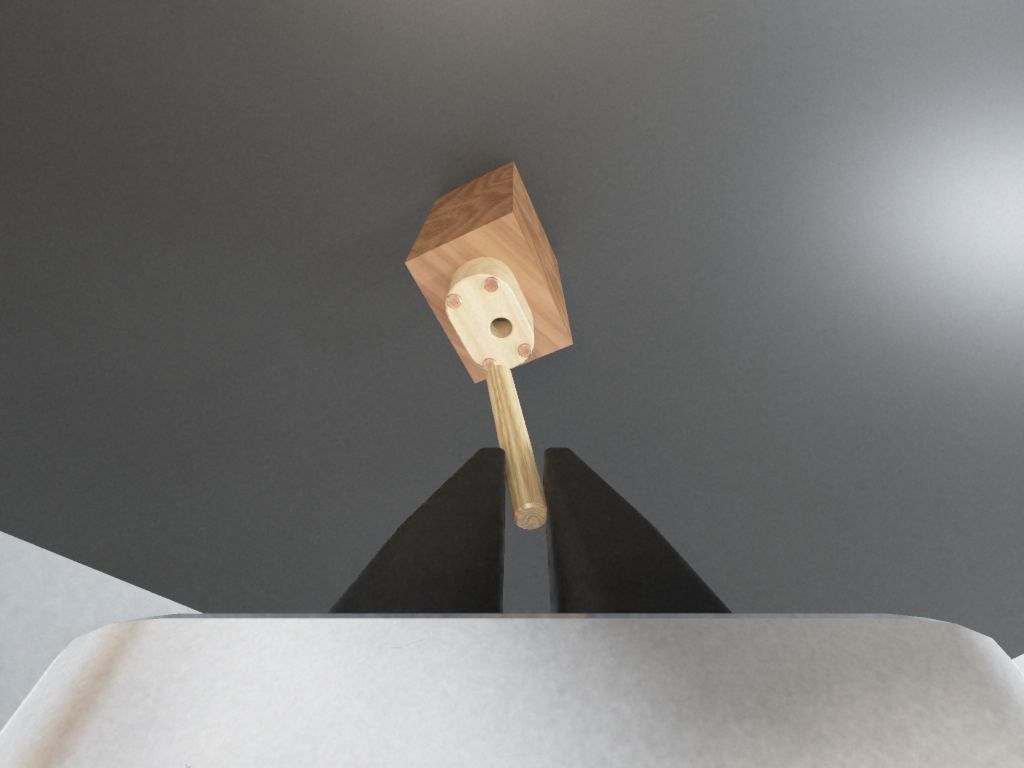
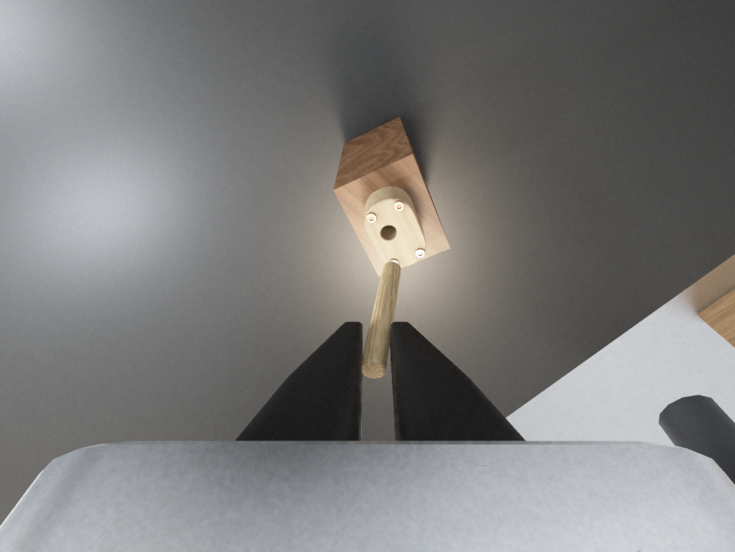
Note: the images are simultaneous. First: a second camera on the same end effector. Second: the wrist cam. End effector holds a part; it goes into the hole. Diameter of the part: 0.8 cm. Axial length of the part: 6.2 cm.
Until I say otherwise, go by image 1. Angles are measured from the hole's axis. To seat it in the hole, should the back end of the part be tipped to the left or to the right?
left
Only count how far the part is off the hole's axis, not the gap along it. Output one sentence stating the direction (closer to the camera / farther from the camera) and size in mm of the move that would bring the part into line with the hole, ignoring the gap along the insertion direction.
Move it 0.7 mm farther from the camera.
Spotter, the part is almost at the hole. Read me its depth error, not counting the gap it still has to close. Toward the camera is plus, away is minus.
+0.7 mm
